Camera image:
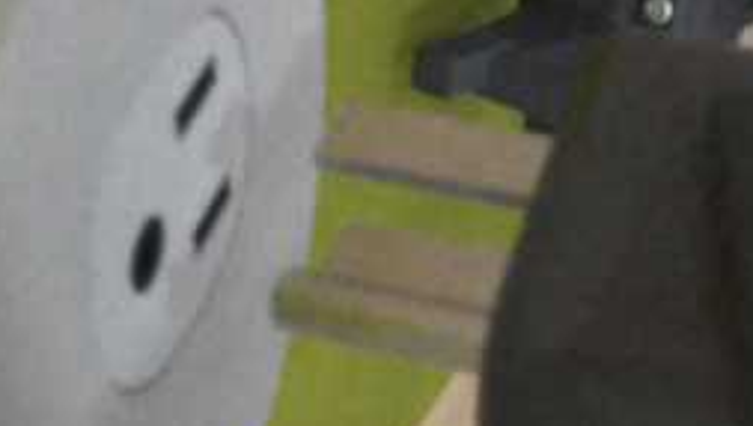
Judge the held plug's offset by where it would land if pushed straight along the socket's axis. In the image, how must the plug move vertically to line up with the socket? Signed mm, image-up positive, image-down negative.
+0.8 mm
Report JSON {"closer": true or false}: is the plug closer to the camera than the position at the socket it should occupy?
{"closer": true}
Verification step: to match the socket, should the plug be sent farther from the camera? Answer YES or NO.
YES
